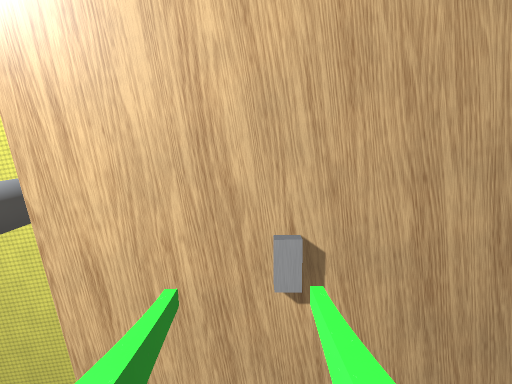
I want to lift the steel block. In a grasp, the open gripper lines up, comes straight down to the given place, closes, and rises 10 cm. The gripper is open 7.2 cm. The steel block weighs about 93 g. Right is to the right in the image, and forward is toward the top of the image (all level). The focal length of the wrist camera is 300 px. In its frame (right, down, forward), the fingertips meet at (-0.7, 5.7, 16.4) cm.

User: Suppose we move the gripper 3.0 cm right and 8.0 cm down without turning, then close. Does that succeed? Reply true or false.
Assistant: true

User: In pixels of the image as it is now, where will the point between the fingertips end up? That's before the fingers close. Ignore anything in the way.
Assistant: (285, 245)
